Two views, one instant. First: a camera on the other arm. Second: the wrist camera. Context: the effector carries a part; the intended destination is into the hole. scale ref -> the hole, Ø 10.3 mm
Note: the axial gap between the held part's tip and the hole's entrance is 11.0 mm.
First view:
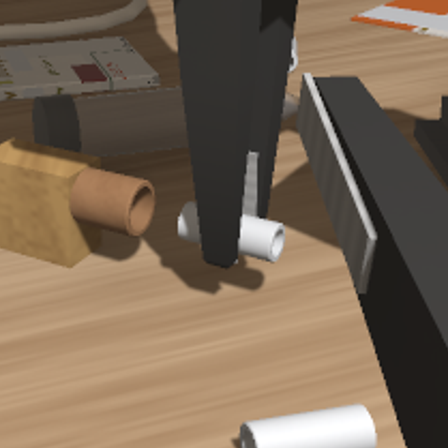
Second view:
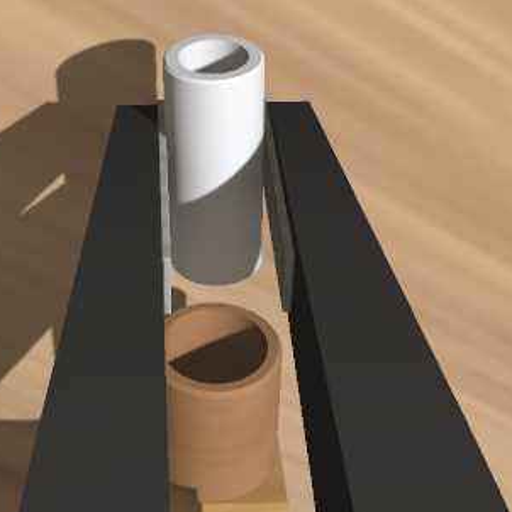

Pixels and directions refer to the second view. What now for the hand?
It's lined up and straight, so guide it straight in.
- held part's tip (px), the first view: [186, 220]
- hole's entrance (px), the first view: [141, 209]
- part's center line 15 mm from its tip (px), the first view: [251, 236]
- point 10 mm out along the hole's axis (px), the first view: [182, 218]
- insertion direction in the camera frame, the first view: [-0.80, -0.16, 0.58]
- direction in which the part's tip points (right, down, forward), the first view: [-0.81, -0.17, 0.56]
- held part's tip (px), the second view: [215, 256]
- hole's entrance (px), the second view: [214, 345]
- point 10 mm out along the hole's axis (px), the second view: [215, 265]
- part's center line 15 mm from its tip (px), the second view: [214, 116]
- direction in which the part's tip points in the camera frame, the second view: [0.06, 0.85, 0.53]
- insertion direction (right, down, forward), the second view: [0.04, 0.84, 0.54]
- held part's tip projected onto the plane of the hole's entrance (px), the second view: [214, 344]
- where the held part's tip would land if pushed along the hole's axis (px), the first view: [141, 209]
